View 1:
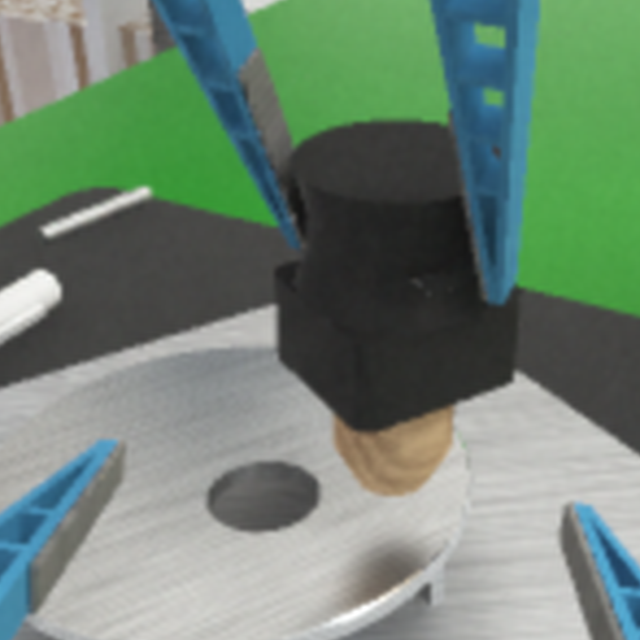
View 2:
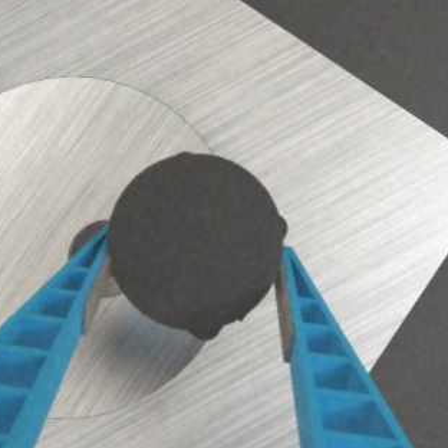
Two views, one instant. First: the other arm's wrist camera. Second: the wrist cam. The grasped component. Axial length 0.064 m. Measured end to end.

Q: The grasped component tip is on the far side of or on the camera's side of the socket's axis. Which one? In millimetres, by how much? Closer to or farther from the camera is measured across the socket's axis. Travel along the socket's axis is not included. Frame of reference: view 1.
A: 10 mm to the camera's side
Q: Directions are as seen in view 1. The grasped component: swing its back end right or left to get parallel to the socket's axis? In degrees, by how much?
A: 2° left
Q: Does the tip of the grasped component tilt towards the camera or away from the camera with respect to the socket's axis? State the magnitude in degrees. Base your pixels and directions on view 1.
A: 1° away
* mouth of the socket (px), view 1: (263, 495)
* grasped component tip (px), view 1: (391, 473)
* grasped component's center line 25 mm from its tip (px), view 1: (394, 362)
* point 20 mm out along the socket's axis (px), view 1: (256, 413)
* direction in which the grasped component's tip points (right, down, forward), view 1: [0.01, 0.84, 0.54]
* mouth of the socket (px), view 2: (106, 258)
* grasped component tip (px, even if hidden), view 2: (195, 249)
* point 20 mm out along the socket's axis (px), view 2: (94, 257)
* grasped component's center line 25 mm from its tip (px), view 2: (195, 246)
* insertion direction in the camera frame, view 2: [0.03, 0.14, 0.99]
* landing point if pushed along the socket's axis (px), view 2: (196, 250)
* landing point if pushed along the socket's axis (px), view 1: (392, 519)
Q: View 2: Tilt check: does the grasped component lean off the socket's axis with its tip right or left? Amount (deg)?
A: 2° left
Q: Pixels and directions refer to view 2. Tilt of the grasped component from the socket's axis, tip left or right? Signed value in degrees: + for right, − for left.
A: -2
